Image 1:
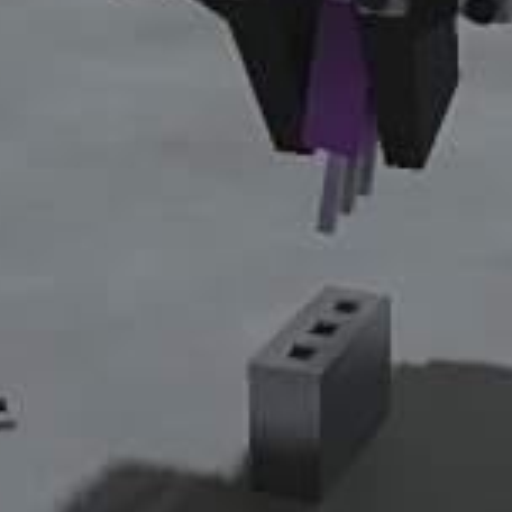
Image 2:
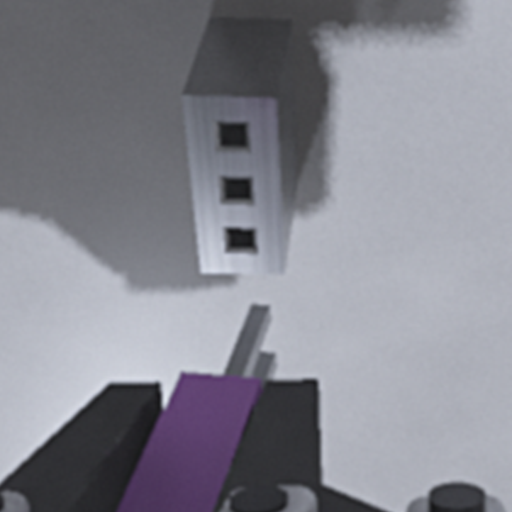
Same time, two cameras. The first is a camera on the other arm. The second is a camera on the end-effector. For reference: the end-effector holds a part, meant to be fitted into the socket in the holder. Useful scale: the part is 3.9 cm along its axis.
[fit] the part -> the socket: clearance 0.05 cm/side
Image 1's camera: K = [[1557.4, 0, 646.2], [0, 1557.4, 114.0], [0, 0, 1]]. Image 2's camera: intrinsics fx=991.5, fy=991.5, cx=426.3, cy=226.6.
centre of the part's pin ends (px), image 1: [345, 211]
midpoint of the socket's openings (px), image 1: [322, 327]
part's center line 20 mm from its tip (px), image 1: [362, 98]
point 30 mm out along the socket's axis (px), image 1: [321, 145]
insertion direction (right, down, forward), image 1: [-0.06, 0.94, 0.33]
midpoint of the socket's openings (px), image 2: [236, 190]
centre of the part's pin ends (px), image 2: [267, 358]
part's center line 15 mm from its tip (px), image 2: [235, 447]
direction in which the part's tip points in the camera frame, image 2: [0.12, -0.59, 0.80]
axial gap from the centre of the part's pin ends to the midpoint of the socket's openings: 1.16 cm
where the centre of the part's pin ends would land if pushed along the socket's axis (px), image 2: [276, 299]
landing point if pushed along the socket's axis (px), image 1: [345, 275]
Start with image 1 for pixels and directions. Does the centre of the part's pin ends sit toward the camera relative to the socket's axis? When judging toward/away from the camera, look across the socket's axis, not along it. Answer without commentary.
no
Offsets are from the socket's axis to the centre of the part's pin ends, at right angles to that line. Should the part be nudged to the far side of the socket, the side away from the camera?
No
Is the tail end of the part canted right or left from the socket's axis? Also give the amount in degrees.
right, 8°
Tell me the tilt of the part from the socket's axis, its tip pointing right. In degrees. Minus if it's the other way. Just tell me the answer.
-8
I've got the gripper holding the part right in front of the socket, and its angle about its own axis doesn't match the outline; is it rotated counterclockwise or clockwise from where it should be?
It's rotated 3° counterclockwise from where it should be.
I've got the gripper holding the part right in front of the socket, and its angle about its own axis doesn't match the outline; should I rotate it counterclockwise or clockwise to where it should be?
Rotate it 3° clockwise.
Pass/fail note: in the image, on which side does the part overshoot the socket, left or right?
Right
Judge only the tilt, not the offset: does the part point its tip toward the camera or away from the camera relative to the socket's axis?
away
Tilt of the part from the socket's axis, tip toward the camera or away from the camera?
away
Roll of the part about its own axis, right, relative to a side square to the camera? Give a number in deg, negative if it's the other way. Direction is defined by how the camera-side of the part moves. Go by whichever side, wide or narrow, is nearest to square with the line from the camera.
-17
